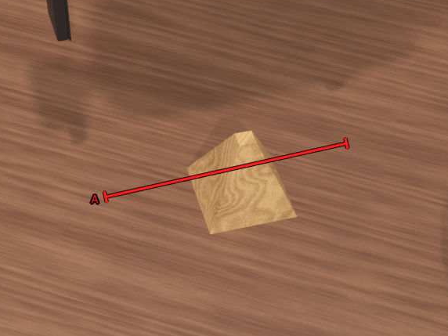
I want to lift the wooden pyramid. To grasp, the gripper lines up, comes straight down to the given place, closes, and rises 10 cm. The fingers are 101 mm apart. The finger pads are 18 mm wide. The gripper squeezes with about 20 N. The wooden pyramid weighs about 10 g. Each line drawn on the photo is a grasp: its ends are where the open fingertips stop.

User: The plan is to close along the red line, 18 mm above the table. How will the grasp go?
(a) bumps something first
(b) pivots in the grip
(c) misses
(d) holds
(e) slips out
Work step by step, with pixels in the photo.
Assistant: Open fingertips: (105, 196) and (346, 143)
Way in: clear.
The fingers overlap it by 14 mm from their tips.
Width at the pads: 19 mm
Once gripped, the pads press on it about 25° from head-on.
Weight: about 10 g
Center of mass: (242, 176), 1 mm horizontally from the middle of where it's gripped
The pads can hold that.
Answer: d
